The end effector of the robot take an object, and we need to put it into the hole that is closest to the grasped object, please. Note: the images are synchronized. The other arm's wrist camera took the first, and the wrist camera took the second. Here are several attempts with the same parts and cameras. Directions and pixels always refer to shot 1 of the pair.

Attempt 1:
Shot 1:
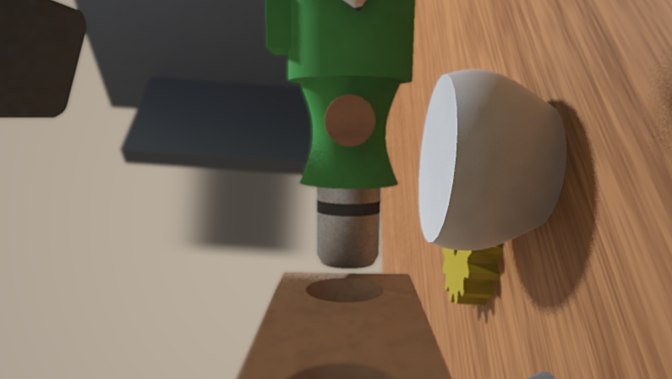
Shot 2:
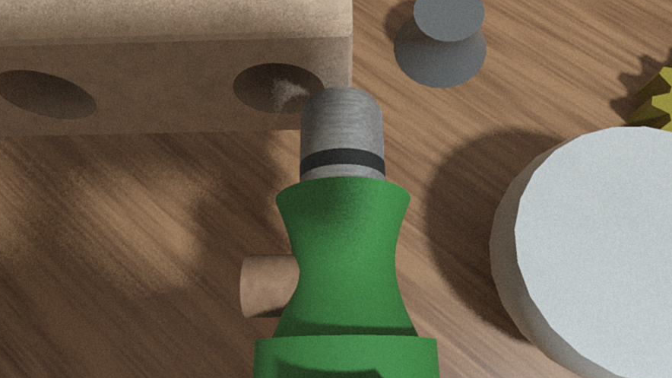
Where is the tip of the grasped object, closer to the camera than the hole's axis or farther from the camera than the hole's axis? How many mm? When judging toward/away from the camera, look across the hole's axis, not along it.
10.9 mm farther

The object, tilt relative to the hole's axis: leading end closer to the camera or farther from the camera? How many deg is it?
0°

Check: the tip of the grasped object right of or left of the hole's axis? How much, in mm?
0.6 mm right

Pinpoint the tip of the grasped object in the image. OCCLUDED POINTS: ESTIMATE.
[347, 261]

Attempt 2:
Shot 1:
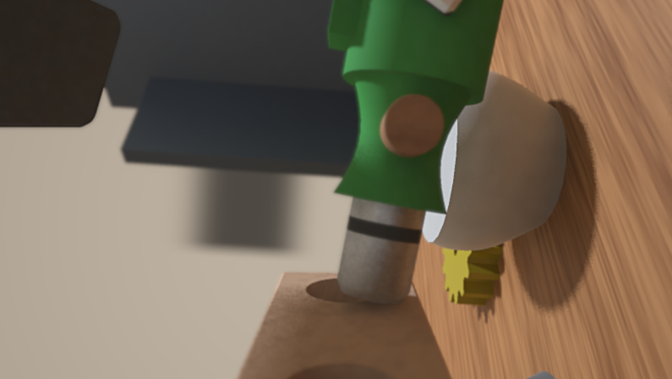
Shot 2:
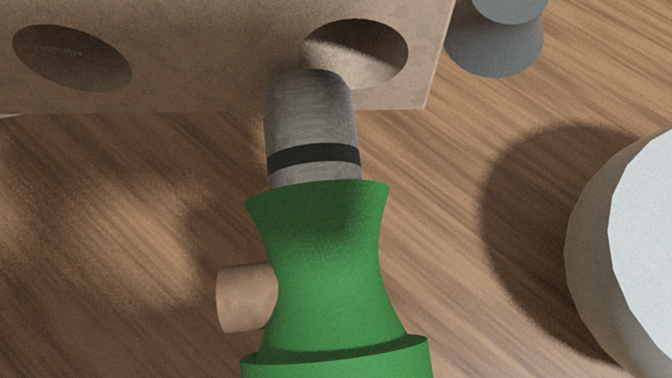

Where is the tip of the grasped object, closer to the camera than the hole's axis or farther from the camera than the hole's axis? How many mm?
7.4 mm closer

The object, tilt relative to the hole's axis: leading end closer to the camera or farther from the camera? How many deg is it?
7° closer

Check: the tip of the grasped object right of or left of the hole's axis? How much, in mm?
5.3 mm right

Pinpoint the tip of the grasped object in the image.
[371, 295]

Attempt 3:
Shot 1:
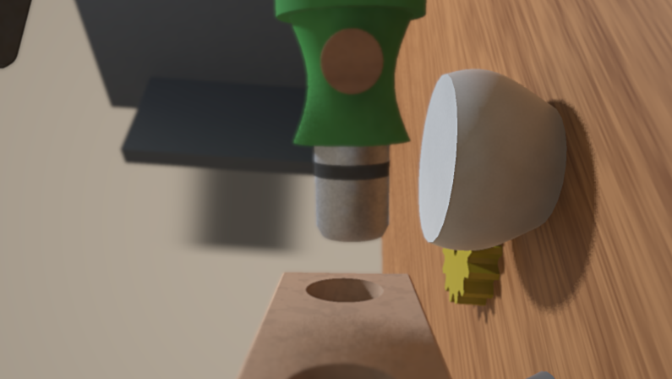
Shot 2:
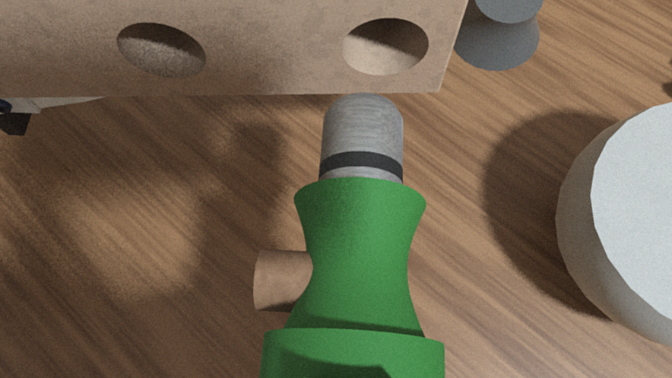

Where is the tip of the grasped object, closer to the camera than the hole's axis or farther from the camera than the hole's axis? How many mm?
4.1 mm closer

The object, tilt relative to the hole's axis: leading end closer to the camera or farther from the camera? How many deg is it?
3° farther

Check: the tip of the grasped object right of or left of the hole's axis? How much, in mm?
1.5 mm right

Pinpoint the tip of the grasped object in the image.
[352, 233]

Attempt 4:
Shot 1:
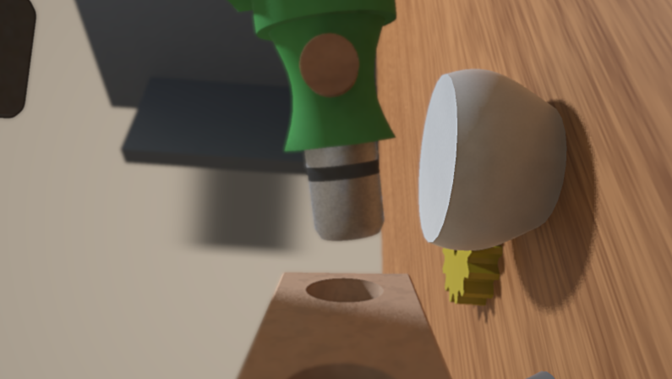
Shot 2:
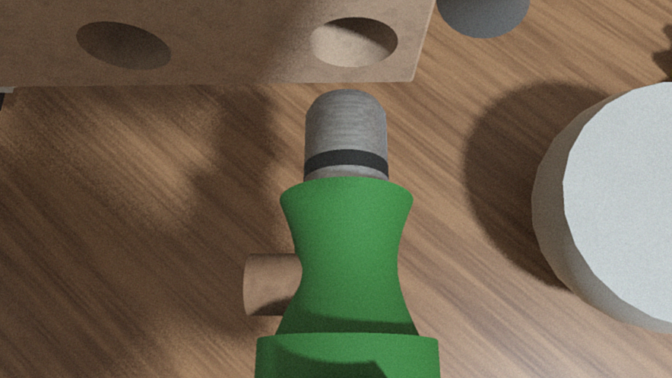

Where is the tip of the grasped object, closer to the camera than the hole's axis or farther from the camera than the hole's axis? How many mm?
1.4 mm closer

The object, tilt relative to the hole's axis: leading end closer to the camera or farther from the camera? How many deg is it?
0°

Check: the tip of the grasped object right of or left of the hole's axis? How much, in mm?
1.1 mm right

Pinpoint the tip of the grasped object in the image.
[350, 234]

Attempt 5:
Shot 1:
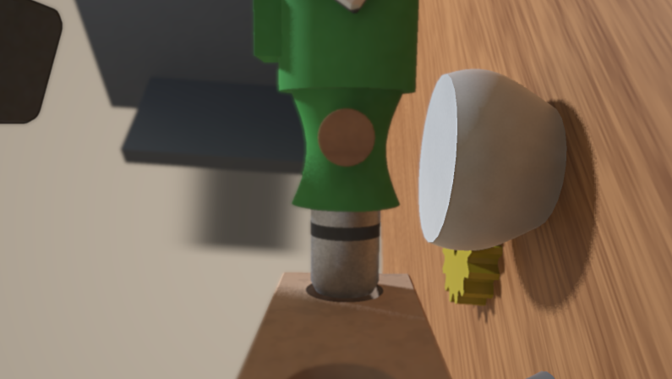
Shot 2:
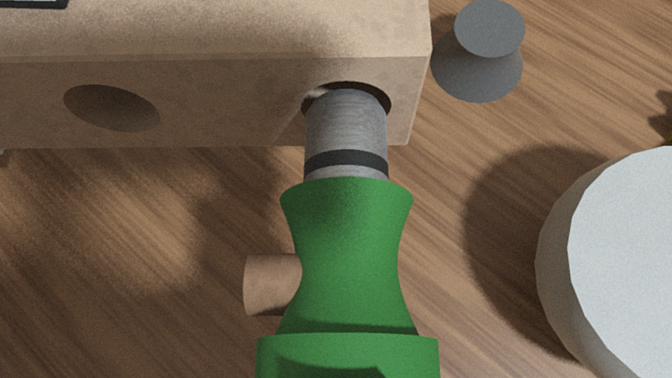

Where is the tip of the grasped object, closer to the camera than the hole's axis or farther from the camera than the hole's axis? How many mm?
0.0 mm

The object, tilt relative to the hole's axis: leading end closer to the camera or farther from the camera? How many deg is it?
0°

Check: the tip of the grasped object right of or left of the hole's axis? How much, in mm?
0.0 mm

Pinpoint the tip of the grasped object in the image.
[344, 288]

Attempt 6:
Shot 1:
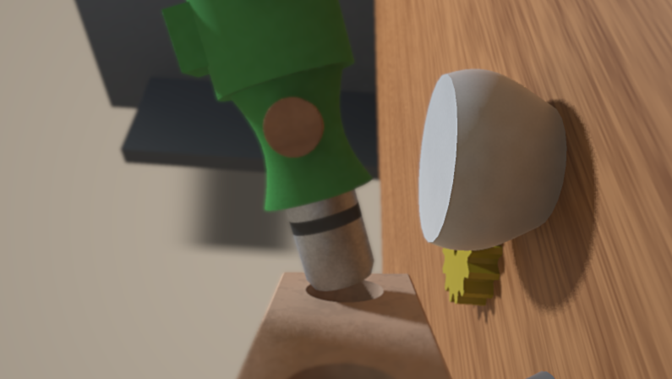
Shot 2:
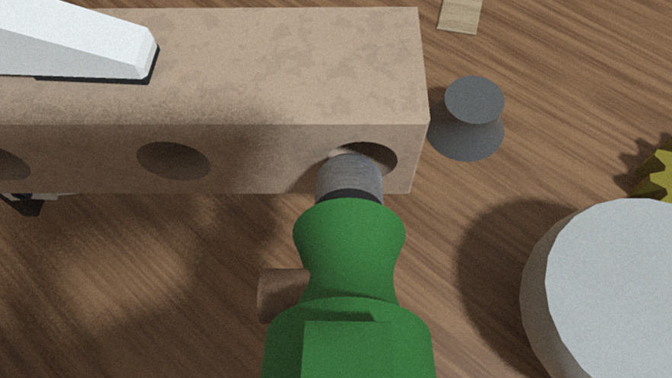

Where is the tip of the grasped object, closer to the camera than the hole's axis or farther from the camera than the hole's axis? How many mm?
2.7 mm closer

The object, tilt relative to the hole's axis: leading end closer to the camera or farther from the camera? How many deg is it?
1° farther

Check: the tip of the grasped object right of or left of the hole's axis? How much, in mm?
0.3 mm left

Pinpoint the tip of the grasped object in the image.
[343, 278]
